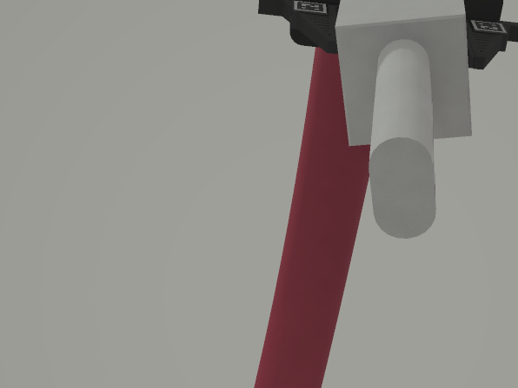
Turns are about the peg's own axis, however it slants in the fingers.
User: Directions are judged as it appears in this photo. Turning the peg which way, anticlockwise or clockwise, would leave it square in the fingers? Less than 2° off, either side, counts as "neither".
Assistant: clockwise

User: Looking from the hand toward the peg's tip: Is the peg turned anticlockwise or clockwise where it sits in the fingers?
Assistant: clockwise

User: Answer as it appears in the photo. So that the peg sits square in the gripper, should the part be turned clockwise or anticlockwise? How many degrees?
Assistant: 14° clockwise
